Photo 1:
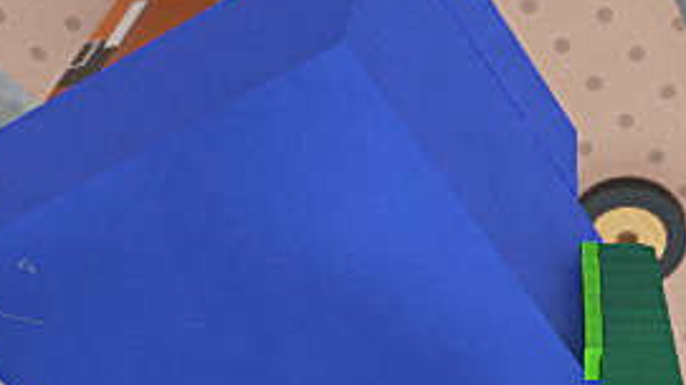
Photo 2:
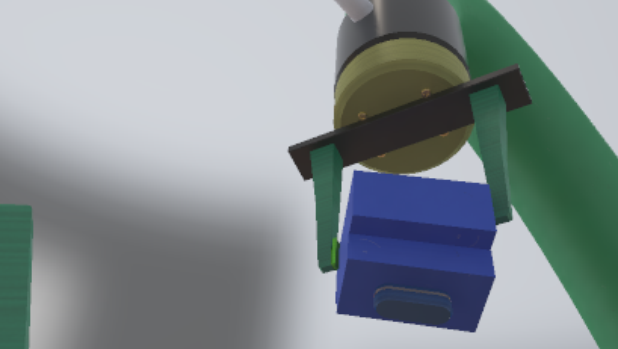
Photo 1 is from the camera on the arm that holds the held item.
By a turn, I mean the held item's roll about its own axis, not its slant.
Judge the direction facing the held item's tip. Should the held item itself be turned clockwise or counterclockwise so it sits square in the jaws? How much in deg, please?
30.7° counterclockwise
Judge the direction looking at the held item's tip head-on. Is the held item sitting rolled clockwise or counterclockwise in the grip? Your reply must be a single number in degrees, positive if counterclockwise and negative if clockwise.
-30.7
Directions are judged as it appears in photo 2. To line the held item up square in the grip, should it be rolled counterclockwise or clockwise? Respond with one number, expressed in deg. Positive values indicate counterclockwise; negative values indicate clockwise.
+30.7
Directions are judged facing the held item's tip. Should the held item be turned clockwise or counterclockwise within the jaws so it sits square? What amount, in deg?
30.7° counterclockwise
